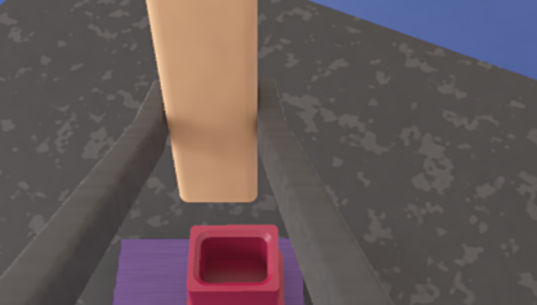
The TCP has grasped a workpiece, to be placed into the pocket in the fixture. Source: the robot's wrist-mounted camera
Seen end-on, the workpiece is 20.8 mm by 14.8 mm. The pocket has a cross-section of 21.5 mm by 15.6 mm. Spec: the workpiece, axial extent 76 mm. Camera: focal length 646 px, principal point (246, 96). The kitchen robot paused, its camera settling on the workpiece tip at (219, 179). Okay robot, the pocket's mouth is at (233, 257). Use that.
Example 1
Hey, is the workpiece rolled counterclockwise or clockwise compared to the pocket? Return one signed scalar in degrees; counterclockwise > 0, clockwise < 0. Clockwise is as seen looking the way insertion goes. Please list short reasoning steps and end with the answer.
Across its leading end, its midline runs from (181, 179) to (257, 179)
Matched to the pocket, that would run from (181, 179) to (257, 179)
So it's rolled about 0°
So: 0
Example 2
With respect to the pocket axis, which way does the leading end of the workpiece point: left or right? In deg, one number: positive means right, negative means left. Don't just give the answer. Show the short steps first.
Leading end at (219, 179)
50 mm back along its center line: (208, 51)
If it were straight, that would be at (205, 52)
The difference has a component of 3.9 px right
At about 4.69 px/mm, that's 3.9 / 4.69 = 0.8 mm
Its tail end leans asin(0.8 / 50) = 1° that way, so its leading end points left
So: -1
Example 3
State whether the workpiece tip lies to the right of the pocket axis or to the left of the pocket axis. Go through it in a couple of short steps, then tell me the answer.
Leading end at (219, 179), pocket at (233, 257)
Gap along the axis ≈ 37.7 mm
Pushed straight in, it lands at (226, 243)
Its miss has a component of 5.2 px left
Scale that way ≈ 3.17 px/mm
Offset = 5.2 / 3.17 = 1.6 mm
So: left
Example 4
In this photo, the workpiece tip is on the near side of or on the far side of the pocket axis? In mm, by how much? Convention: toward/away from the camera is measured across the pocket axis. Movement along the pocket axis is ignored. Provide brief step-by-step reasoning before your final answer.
Leading end at (219, 179), pocket at (233, 257)
Gap along the axis ≈ 37.7 mm
Pushed straight in, it lands at (226, 243)
Its miss has a component of 14.2 px to the far side
Scale that way ≈ 2.92 px/mm
Offset = 14.2 / 2.92 = 4.9 mm
So: far side, 4.9 mm
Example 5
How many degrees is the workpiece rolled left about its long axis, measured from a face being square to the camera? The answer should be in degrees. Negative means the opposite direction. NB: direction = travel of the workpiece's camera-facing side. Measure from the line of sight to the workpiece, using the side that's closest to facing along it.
6
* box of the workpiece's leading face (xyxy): [179, 156, 257, 202]
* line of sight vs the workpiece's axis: 33°
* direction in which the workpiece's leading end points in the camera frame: [0.01, 0.64, 0.77]
